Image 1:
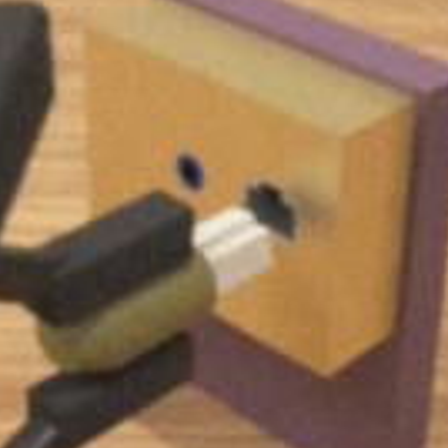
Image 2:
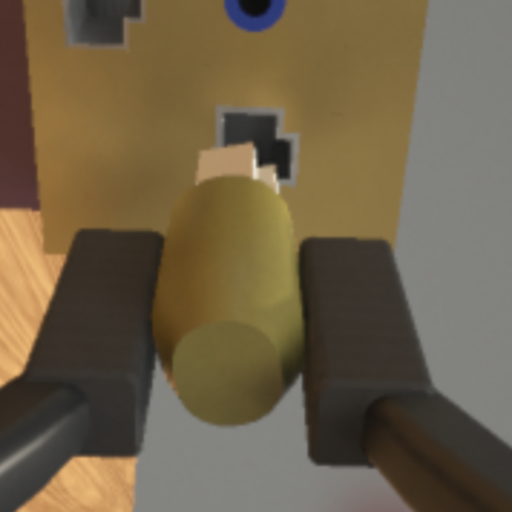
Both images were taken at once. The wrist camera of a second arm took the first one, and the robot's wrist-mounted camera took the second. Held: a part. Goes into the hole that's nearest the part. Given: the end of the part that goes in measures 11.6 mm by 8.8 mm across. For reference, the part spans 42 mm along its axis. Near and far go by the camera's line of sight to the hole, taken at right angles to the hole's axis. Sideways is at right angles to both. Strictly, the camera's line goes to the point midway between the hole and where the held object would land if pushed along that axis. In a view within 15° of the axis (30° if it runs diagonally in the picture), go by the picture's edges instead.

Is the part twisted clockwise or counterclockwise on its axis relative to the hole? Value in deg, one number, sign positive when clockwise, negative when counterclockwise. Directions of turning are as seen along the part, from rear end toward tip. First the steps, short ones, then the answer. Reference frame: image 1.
Across its tip, its midline runs from (244, 216) to (249, 262)
Matched to the hole, that would run from (247, 217) to (246, 260)
So it's rolled about 11° counterclockwise
=> -11

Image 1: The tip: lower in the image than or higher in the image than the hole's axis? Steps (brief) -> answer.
Tip at (247, 239), hole at (269, 212)
Gap along the axis ≈ 7.4 mm
Pushed straight in, it lands at (275, 224)
Its miss has a component of 12.7 px toward the bottom of the picture
Scale that way ≈ 5.62 px/mm
Offset = 12.7 / 5.62 = 2.3 mm
=> Lower

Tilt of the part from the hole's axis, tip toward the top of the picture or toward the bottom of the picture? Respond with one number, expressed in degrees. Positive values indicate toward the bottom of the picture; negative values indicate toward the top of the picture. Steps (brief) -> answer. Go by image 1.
Tip at (247, 239)
30 mm back along its center line: (117, 310)
If it were straight, that would be at (117, 310)
The difference has a component of 0.0 px toward the bottom of the picture
At about 6.29 px/mm, that's 0.0 / 6.29 = 0.0 mm
Its rear end leans asin(0.0 / 30) = 0° that way
=> 0
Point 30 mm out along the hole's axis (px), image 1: (145, 279)
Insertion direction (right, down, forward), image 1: [0.66, -0.33, 0.68]
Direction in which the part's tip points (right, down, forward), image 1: [0.65, -0.33, 0.68]
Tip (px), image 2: (234, 189)
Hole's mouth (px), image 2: (248, 158)
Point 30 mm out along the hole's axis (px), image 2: (247, 260)
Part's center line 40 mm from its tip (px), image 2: (228, 362)
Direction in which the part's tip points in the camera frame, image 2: [0.03, -0.52, 0.86]
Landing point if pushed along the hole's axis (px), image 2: (234, 168)
